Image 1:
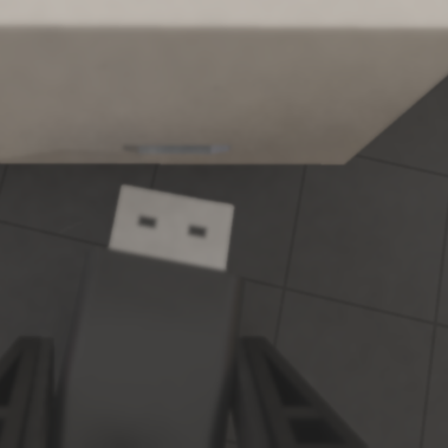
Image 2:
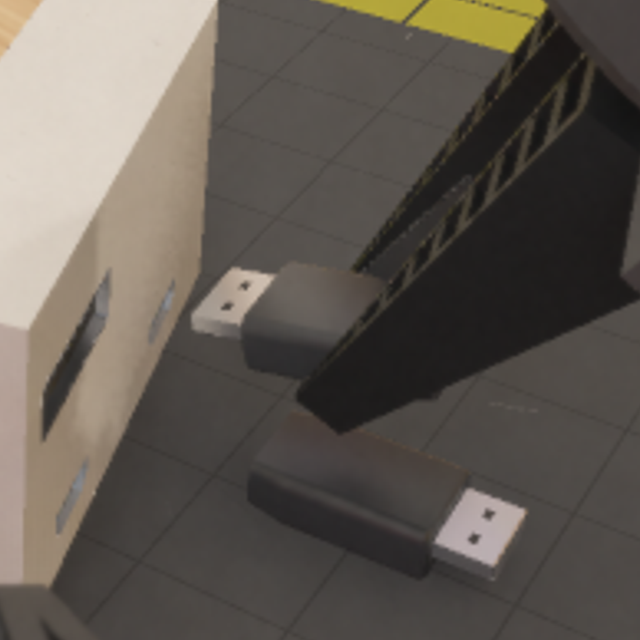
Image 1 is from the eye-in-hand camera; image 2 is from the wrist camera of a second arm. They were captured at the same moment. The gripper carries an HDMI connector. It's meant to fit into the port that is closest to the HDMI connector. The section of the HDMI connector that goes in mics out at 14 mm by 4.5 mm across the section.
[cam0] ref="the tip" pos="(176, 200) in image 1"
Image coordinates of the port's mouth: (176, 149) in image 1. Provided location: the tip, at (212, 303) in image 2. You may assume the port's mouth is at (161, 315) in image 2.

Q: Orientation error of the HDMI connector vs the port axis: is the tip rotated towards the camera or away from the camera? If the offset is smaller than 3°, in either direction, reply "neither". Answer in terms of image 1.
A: away
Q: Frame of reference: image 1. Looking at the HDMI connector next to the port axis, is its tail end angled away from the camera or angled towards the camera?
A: towards
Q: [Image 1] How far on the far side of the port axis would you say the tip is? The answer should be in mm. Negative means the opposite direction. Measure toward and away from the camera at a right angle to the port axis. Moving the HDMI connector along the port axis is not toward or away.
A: -4.7
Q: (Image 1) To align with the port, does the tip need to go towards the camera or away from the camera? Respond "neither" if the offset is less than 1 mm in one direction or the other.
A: away
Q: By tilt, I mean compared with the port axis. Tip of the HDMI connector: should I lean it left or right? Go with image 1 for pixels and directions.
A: Left.
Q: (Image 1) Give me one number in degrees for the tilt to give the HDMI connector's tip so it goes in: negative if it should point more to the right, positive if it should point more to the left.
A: +10°
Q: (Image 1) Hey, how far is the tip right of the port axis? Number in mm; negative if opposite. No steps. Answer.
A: -0.1
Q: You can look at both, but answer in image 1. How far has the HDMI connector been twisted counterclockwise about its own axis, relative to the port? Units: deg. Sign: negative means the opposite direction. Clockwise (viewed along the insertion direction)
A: 0
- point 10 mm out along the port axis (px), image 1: (177, 224)
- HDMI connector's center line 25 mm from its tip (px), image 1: (141, 406)
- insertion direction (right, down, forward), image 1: [0.00, -0.95, 0.30]
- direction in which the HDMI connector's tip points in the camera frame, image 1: [0.18, -0.87, 0.46]
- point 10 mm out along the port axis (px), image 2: (225, 329)
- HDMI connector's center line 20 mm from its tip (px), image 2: (338, 328)
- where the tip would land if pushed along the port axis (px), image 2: (162, 291)
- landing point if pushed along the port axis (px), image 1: (175, 141)
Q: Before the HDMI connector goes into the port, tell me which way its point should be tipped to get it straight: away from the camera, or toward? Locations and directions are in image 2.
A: Toward
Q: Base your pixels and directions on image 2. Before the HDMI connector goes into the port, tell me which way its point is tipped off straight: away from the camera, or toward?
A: Away
